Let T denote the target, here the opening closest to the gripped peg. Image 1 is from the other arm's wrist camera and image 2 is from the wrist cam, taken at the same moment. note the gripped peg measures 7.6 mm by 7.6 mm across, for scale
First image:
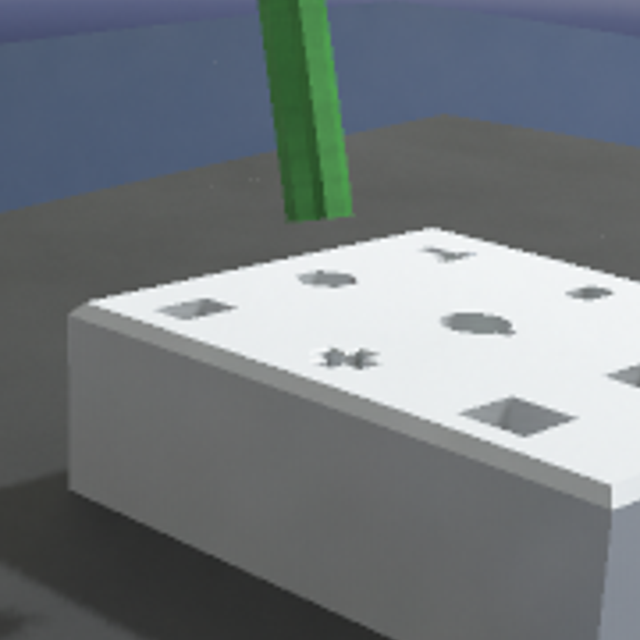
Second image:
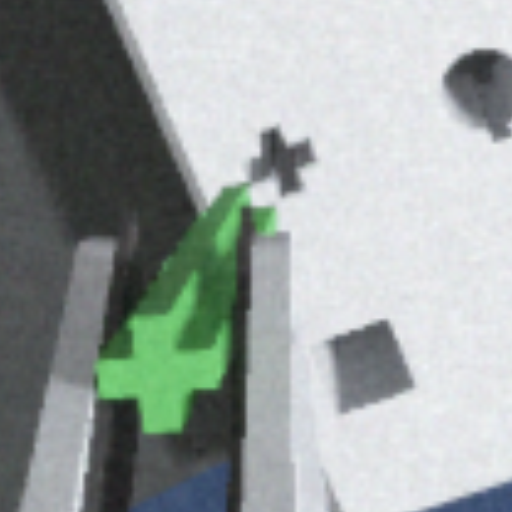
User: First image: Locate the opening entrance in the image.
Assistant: (344, 357)
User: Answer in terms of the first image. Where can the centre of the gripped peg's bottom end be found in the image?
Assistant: (319, 219)
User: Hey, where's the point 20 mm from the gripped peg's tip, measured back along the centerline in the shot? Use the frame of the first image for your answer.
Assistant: (298, 48)
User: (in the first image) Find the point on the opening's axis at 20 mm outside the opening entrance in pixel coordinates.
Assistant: (349, 193)
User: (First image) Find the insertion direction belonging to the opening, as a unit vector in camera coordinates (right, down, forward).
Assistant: [0.03, 0.93, 0.37]
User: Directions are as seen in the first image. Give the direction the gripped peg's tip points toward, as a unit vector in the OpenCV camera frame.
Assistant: [0.13, 0.98, 0.13]
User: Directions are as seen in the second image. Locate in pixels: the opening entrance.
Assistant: (277, 163)
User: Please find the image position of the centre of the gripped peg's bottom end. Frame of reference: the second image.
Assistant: (240, 221)
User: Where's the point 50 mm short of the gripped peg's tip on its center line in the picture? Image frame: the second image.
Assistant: (182, 327)
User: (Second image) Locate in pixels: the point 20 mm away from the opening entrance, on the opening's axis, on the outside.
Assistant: (274, 238)
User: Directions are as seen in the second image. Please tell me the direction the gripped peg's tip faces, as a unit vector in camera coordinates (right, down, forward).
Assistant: [0.02, -0.08, 1.00]
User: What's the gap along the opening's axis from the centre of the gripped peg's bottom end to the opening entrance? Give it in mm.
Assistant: 17 mm
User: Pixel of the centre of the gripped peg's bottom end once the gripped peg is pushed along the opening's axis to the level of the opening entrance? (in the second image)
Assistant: (246, 158)
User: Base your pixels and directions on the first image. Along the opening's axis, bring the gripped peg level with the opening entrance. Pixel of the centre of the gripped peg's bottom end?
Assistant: (315, 358)
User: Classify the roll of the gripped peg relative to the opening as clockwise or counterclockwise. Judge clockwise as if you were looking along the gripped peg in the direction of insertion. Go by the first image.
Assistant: clockwise
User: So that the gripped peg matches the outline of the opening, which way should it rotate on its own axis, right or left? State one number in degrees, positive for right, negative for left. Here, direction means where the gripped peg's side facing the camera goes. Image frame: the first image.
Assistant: 14
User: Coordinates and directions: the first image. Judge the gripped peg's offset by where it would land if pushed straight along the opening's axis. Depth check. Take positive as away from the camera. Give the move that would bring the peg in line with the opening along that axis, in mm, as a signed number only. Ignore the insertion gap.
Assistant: +1
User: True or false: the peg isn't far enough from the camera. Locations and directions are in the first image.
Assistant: True
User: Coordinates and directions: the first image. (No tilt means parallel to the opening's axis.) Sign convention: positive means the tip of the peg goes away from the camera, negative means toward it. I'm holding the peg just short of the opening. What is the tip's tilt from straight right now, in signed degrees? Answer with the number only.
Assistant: -12
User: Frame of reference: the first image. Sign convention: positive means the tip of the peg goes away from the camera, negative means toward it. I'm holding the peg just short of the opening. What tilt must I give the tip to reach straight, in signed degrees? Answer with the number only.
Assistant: 12
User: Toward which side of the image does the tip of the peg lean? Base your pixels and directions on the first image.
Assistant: Right
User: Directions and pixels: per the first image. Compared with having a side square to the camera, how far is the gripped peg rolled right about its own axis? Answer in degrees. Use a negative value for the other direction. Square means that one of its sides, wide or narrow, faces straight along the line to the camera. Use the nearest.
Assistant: 30
